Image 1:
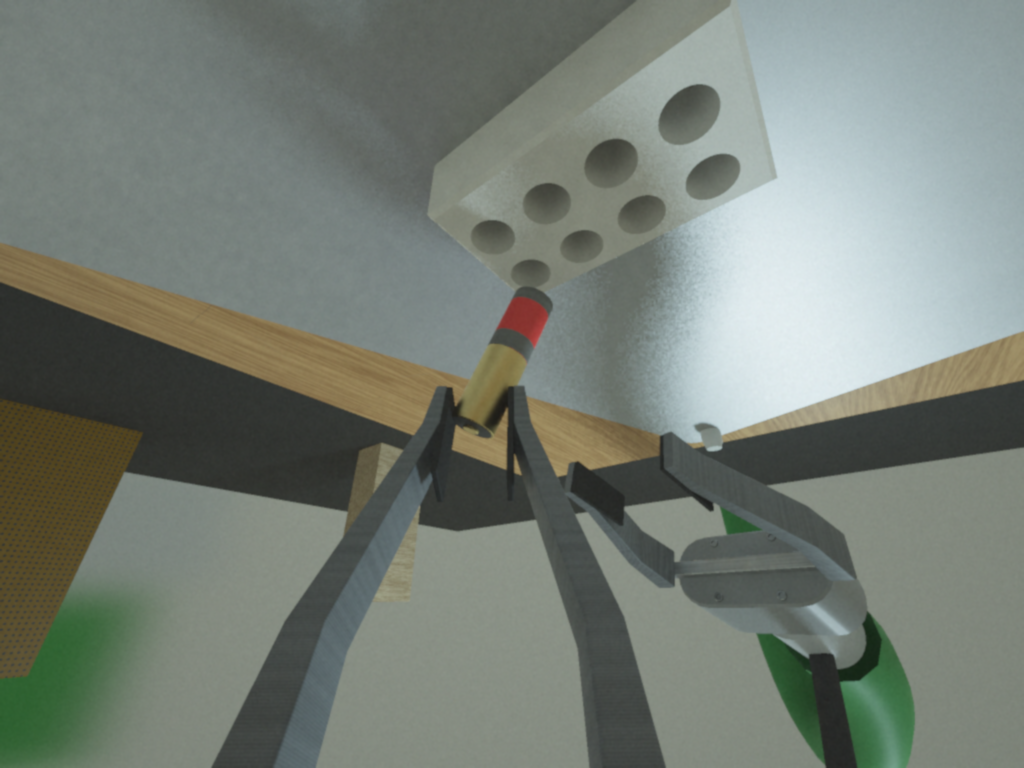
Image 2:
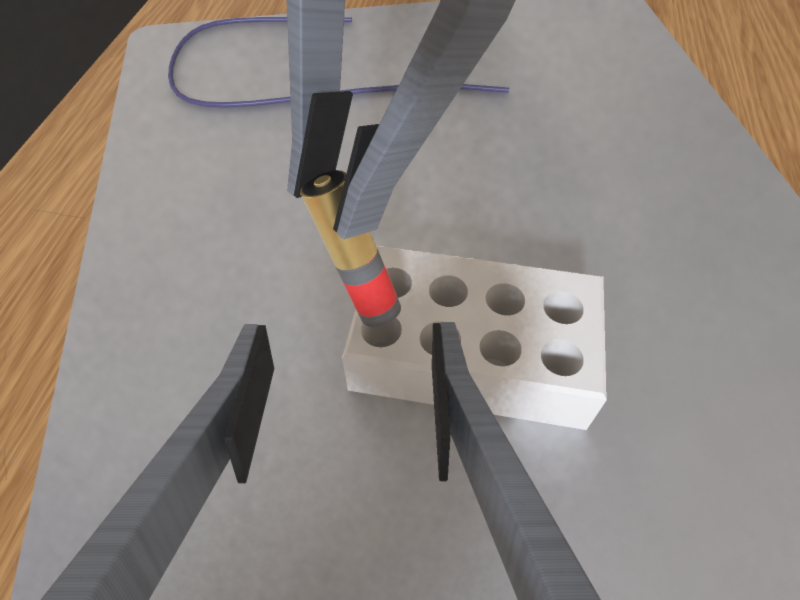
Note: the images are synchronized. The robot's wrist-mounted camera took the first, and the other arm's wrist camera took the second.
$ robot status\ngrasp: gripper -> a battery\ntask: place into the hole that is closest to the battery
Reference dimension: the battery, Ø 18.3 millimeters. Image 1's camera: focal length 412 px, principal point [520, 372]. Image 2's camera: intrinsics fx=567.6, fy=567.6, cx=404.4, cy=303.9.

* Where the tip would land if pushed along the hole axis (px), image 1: [533, 274]
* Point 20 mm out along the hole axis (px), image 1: [531, 308]
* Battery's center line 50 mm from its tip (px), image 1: [487, 394]
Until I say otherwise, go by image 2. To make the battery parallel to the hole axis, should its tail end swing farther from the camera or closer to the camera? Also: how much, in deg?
Closer, 17°
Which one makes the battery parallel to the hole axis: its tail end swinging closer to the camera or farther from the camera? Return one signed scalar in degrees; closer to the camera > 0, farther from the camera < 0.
17
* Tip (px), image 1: [534, 300]
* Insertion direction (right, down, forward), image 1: [-0.01, -0.87, 0.50]
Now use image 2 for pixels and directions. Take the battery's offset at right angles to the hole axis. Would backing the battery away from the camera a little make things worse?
No
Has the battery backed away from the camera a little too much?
No
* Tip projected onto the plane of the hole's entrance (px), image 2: [382, 331]
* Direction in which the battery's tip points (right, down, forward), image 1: [0.38, -0.82, 0.42]
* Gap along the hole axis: 1.5 cm
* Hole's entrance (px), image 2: [381, 329]
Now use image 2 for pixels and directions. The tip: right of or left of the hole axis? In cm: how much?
0.0 cm
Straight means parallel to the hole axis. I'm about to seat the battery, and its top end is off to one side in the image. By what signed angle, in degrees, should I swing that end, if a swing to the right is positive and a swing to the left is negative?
16°
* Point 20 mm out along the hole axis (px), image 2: [379, 304]
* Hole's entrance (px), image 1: [530, 274]
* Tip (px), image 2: [381, 313]
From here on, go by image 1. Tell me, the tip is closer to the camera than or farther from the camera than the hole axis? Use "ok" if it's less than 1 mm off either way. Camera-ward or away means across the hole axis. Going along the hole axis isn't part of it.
ok
